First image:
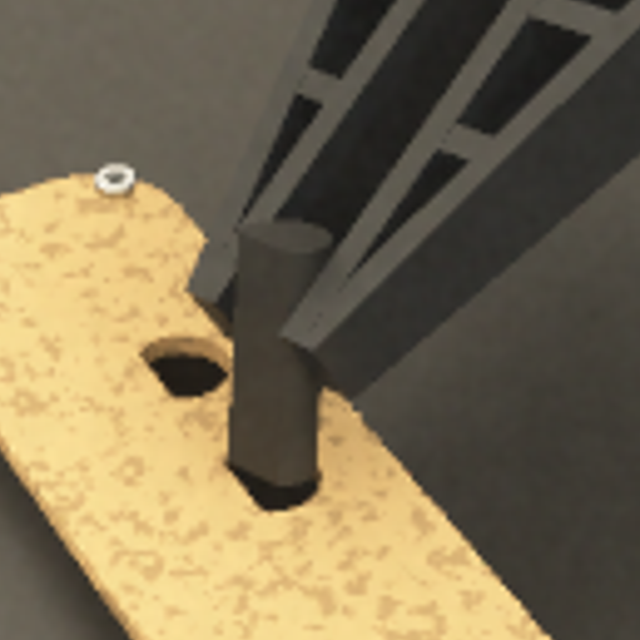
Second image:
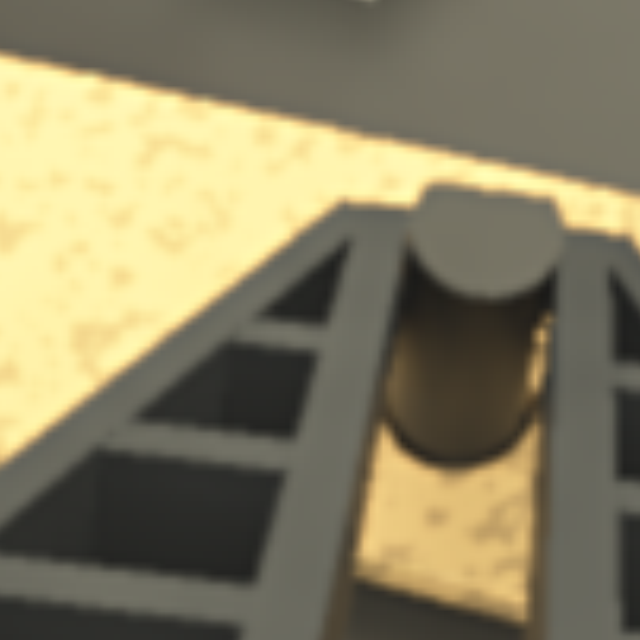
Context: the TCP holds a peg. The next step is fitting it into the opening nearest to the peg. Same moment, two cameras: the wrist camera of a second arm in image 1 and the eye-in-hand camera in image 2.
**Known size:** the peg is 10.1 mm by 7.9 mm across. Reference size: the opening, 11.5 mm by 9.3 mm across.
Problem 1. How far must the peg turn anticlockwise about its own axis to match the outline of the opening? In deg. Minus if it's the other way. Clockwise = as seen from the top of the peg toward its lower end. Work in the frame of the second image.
-14

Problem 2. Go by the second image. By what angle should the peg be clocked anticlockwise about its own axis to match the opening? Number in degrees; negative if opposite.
-14

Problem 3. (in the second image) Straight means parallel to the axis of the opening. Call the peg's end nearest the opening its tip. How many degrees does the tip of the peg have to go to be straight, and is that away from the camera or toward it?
16°, toward the camera

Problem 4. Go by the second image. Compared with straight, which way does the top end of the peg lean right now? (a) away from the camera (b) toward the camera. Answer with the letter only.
b

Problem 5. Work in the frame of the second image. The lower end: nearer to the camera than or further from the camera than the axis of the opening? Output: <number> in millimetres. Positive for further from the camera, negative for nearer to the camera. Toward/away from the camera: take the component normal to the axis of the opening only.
0.0
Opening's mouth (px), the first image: (270, 476)
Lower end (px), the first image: (270, 466)
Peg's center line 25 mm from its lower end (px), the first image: (283, 256)
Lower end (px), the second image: (457, 394)
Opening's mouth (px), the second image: (460, 408)
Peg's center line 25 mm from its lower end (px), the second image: (485, 241)
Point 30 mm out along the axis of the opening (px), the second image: (419, 129)
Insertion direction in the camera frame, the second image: [0.08, 0.74, 0.67]
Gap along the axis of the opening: 1.6 mm
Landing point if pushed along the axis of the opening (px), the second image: (459, 408)
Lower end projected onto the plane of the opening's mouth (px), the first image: (270, 476)

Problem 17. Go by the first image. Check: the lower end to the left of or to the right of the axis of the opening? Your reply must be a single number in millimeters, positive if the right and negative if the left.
0.0
